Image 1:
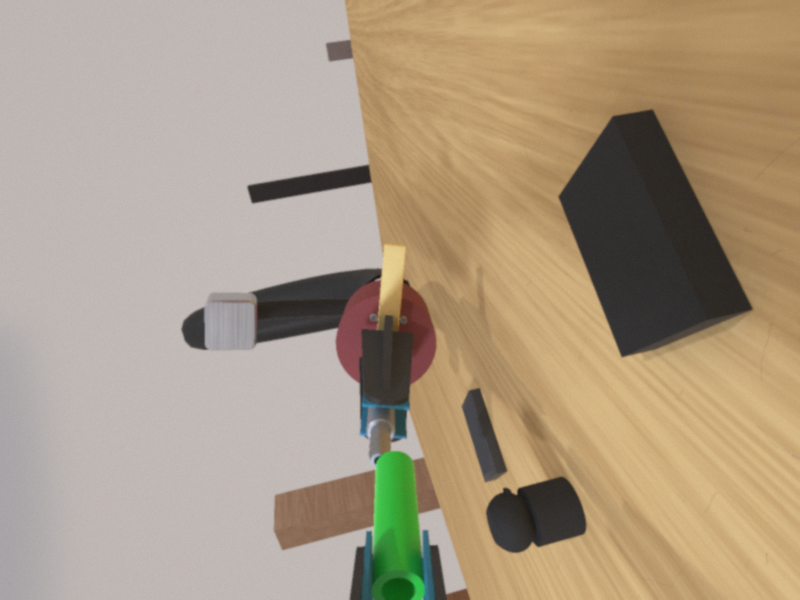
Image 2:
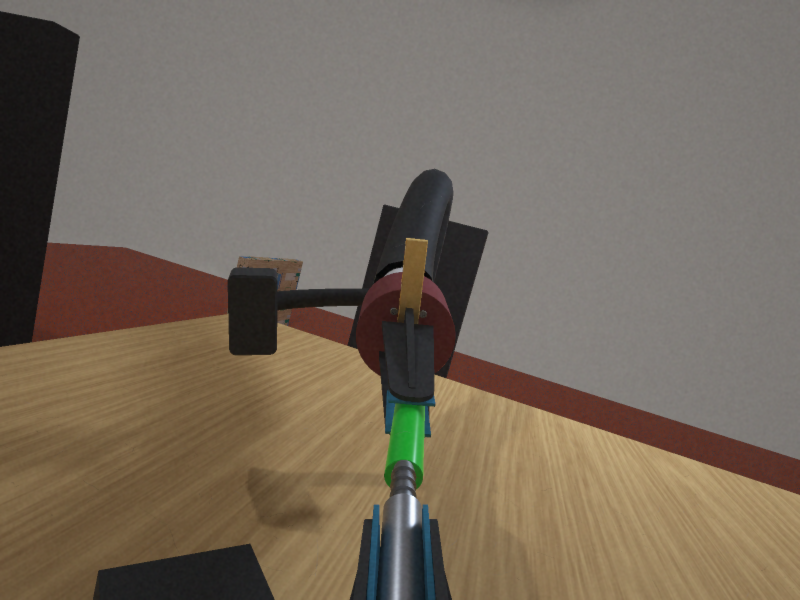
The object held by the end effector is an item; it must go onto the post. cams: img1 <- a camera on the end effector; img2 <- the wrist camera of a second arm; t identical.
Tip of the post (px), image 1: [379, 461]
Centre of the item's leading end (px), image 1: [394, 466]
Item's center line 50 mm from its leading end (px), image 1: [398, 590]
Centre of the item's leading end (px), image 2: [403, 477]
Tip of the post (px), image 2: [403, 468]
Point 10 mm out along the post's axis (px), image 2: [404, 451]
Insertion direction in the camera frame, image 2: [-0.02, 0.28, -0.96]
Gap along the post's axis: 3 mm
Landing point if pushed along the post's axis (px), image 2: [403, 482]
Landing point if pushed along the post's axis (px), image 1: [394, 462]

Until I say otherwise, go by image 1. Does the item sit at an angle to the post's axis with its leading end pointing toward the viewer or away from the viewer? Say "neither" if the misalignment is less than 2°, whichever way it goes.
Toward

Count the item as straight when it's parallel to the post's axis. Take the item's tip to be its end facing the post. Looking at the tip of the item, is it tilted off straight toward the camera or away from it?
Toward

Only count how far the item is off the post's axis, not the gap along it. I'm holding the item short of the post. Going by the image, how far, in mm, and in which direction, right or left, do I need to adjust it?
6 mm, left

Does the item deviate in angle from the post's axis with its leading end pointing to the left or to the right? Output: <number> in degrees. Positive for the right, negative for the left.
0

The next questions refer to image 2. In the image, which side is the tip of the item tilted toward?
Left
